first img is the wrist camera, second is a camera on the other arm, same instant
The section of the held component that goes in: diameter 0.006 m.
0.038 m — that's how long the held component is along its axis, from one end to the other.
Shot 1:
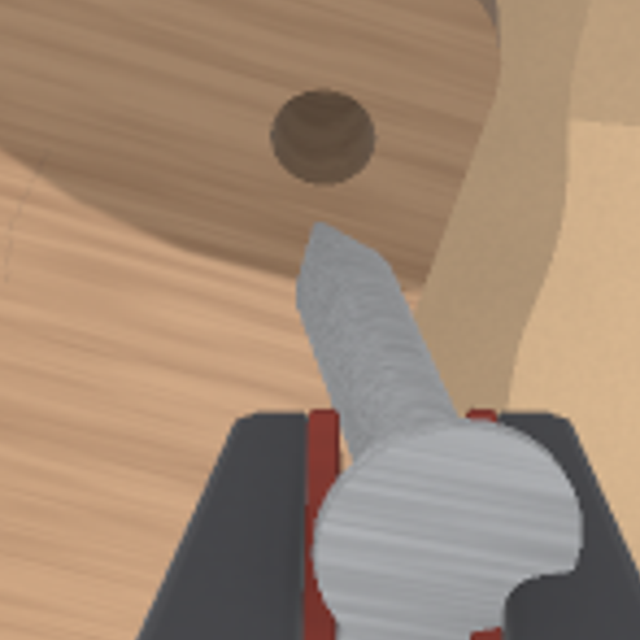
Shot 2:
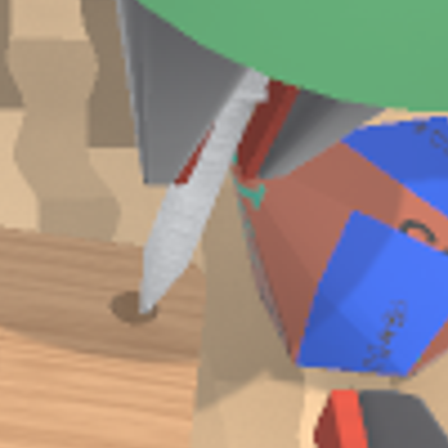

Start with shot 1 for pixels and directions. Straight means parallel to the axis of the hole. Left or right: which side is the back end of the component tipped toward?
Right
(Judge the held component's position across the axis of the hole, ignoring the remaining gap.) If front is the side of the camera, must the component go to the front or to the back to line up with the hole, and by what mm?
To the front, 4.4 mm.
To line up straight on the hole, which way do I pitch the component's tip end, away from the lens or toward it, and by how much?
Toward the lens, 5°
